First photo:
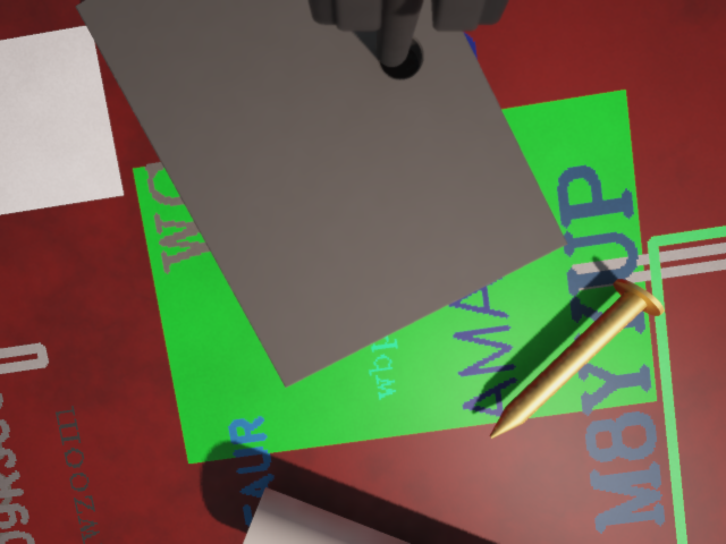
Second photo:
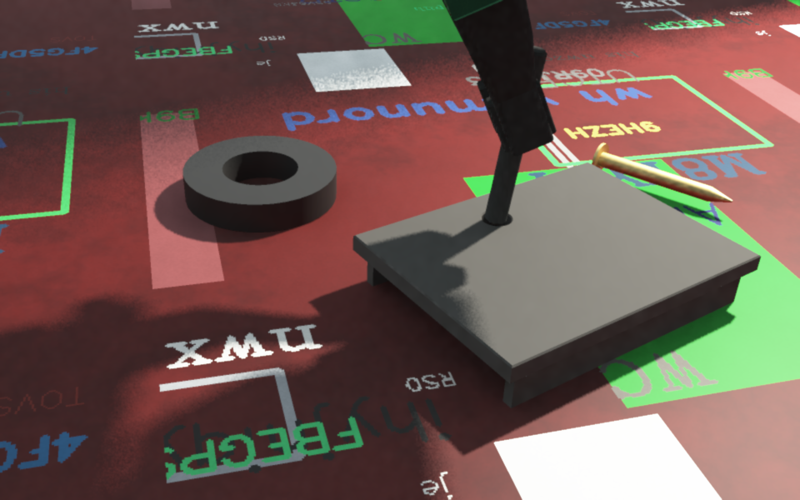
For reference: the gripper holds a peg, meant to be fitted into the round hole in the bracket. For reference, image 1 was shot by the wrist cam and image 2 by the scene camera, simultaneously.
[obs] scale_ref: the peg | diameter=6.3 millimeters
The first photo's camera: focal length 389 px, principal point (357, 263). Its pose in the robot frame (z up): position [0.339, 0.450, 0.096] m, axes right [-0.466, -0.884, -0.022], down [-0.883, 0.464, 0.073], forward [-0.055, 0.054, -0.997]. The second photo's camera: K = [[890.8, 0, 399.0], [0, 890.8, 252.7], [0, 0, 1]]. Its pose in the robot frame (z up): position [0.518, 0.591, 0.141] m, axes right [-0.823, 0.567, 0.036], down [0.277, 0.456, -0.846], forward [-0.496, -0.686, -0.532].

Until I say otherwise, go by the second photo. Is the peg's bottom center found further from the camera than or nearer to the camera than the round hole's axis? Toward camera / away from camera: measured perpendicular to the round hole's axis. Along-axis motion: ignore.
Nearer
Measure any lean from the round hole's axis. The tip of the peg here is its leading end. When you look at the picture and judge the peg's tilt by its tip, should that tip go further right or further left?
The tip should go further right.
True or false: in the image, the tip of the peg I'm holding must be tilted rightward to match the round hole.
True
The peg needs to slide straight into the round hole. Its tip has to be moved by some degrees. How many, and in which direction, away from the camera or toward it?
2 degrees, away from the camera.
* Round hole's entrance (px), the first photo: (400, 56)
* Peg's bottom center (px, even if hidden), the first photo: (391, 50)
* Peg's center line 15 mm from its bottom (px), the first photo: (397, 17)
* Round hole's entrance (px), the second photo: (496, 218)
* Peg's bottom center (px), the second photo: (495, 219)
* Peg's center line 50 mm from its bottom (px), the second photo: (535, 50)
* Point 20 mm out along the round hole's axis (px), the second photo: (503, 154)
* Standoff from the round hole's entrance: 0.04 cm
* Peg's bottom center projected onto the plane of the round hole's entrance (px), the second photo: (494, 221)
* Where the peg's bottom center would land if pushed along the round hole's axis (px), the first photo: (391, 51)
